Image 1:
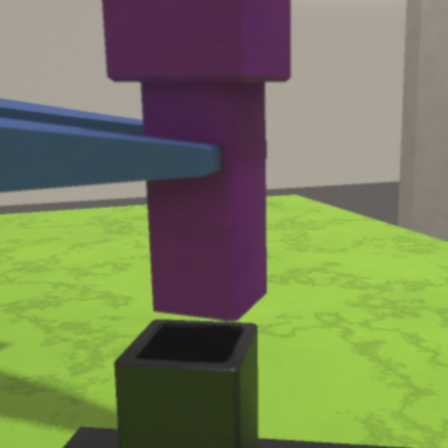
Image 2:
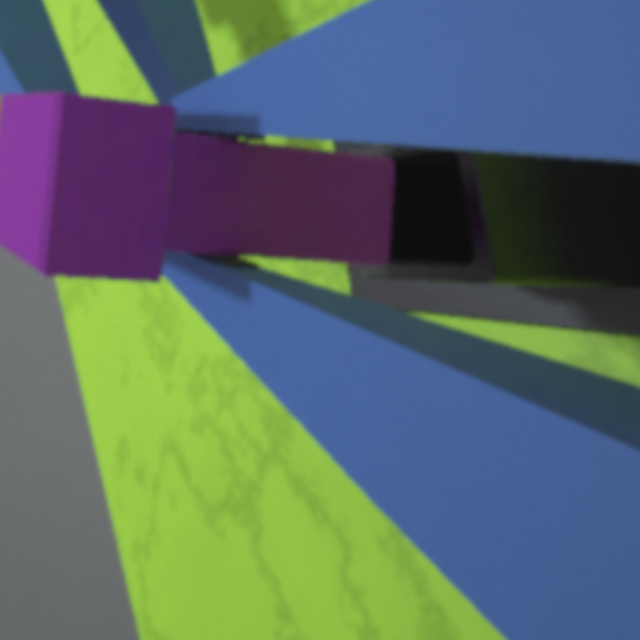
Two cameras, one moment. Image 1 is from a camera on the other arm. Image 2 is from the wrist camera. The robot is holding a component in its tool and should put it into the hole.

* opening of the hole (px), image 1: (191, 341)
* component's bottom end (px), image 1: (212, 300)
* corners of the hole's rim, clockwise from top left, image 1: (161, 323), (243, 326), (225, 362), (132, 357)
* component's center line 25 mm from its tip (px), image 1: (209, 194)
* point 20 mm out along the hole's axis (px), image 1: (188, 259)
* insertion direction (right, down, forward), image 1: [0.00, 0.98, 0.19]
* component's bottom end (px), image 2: (346, 204)
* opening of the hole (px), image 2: (410, 207)
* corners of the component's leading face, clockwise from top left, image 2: (310, 150), (395, 158), (387, 268), (303, 245)
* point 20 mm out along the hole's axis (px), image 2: (328, 202)
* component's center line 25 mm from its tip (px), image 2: (240, 194)
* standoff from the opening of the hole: 10.3 mm
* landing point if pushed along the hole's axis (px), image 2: (387, 207)
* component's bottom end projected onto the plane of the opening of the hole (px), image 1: (213, 342)

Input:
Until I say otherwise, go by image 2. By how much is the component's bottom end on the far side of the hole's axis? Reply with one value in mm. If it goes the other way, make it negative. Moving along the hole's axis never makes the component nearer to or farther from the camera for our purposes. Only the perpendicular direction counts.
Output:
5.4

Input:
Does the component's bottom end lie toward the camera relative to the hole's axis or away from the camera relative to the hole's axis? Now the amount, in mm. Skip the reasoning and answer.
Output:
5.4 mm away

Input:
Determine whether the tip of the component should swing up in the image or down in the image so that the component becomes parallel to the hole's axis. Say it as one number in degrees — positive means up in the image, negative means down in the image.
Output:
1.7

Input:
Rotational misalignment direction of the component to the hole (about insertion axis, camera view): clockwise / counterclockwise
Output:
clockwise

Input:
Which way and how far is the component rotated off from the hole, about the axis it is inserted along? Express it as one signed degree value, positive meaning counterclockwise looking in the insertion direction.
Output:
-11.6°
